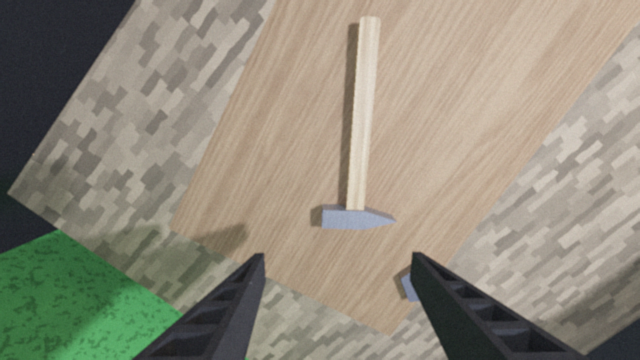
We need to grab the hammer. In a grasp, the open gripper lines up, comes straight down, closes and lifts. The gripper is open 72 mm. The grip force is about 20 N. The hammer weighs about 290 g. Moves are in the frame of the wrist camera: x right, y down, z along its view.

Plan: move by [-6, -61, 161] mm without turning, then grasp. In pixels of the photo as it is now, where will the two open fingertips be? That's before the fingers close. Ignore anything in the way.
[290, 164] and [353, 163]

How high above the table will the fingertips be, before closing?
3 mm

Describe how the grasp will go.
A finger hits the hammer on the way in.

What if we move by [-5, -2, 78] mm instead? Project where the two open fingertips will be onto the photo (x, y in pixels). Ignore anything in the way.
[279, 230] and [368, 229]

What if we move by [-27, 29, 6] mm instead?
[216, 318] and [355, 316]
